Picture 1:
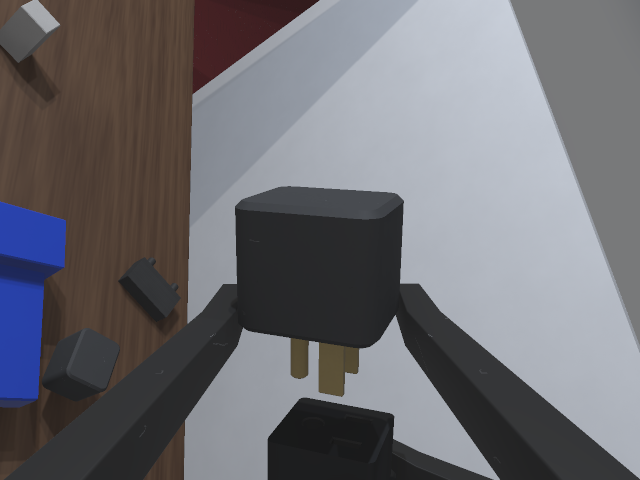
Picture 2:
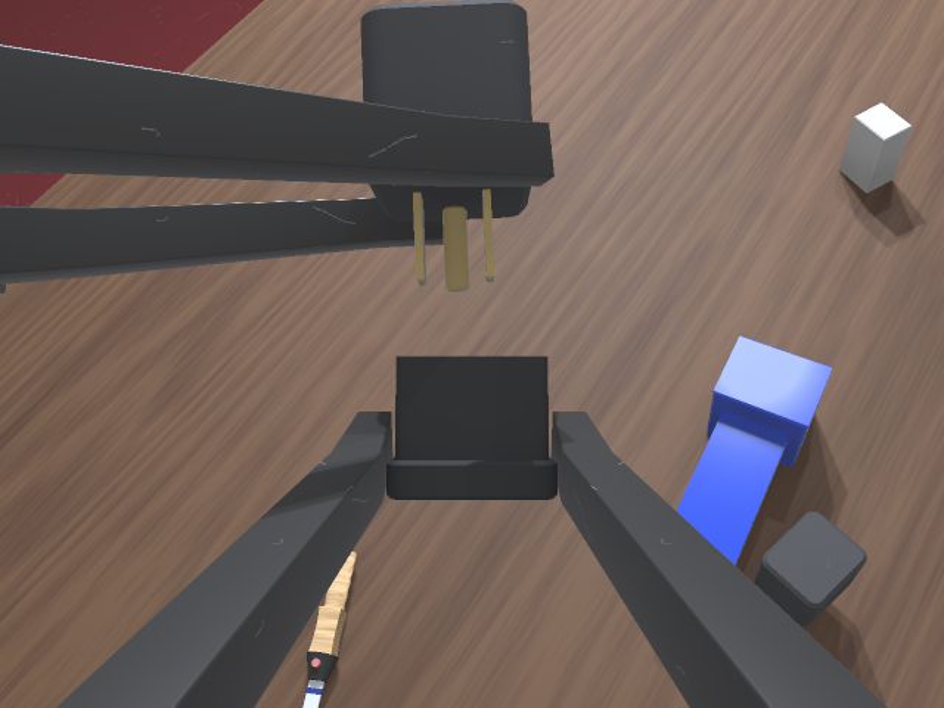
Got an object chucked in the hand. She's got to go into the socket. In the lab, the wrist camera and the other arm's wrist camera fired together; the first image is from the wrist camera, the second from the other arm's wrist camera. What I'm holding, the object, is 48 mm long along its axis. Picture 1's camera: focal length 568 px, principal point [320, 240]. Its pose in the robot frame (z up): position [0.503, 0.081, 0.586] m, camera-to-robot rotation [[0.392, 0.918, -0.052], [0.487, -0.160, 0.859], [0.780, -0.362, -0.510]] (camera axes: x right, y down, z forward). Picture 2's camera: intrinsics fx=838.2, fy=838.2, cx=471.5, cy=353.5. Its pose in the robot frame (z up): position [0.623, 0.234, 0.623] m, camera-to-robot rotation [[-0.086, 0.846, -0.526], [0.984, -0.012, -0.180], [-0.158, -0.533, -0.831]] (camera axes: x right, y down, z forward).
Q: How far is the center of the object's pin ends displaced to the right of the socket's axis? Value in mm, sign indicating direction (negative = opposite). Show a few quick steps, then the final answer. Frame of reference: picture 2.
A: Tip at [456, 286], socket at [471, 360]
Gap along the axis ≈ 14.4 mm
Pushed straight in, it lands at [456, 361]
Its miss has a component of 15.3 px to the left
Scale that way ≈ 5.34 px/mm
Offset = 15.3 / 5.34 = 2.9 mm
So: -2.9
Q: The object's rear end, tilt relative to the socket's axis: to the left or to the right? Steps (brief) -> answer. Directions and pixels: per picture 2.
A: Tip at [456, 286]
30 mm back along its center line: [450, 131]
If it were straight, that would be at [456, 131]
The difference has a component of 6.6 px to the left
At about 5.19 px/mm, that's 6.6 / 5.19 = 1.3 mm
Its rear end leans asin(1.3 / 30) = 2° that way, so its tip points to the right
So: Left
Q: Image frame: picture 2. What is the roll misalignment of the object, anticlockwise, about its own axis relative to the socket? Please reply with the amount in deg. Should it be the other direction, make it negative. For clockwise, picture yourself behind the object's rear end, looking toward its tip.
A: -1
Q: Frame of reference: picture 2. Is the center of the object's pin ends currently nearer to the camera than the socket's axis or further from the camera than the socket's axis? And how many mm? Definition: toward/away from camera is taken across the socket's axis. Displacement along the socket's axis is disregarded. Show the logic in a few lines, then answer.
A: Picture 2: tip at [456, 286], socket at [471, 360]
Picture 1: tip at [320, 379], socket at [333, 426]
Let g be the gap along the axis, d the offset away from picture 2's camera, and s the offset to the right in picture 2
s ≈ -2.9 mm
In picture 2 it looks 14.2 mm out along the axis: 1.0 g - 0.06 d = 14.2
In picture 1 it looks -3.9 mm across the axis (right is positive): -0.96 d + 0.27 s = -3.9
Solving: g = 14.4 mm, d = 3.2 mm
So: 3.2 mm further
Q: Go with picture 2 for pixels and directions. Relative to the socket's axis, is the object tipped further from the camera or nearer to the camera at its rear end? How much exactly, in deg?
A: 0°
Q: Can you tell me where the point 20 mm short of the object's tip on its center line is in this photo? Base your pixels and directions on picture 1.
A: [321, 306]
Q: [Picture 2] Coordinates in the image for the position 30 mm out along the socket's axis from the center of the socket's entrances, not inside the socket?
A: [471, 201]
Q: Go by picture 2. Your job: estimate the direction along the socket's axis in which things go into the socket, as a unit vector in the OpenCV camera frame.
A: [0.00, 1.00, -0.07]
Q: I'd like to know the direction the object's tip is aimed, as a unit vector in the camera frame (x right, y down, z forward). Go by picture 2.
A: [0.04, 1.00, -0.07]
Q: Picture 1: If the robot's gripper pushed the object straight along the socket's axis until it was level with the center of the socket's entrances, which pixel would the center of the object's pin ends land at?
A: [318, 429]
